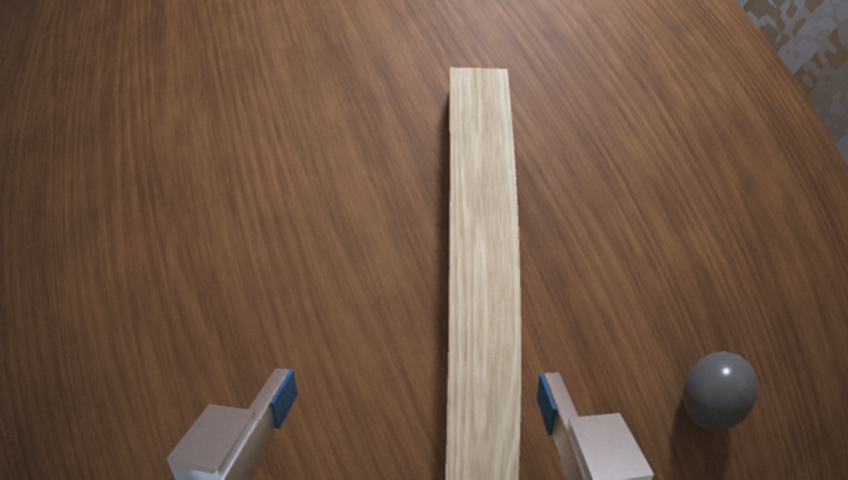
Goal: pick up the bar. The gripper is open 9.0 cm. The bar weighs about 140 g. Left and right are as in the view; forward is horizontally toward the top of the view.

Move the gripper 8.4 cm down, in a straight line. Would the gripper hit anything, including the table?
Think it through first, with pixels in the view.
Path of the gripper's tip: [414, 387] to [424, 379]
Height above the table: 9.5 cm to 1.1 cm
After 6.8 cm, a finger hits the bar at [509, 388].
Answer: Yes

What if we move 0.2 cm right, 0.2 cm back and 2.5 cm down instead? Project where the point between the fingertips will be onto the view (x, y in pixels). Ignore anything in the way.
[423, 388]

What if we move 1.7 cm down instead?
[417, 385]
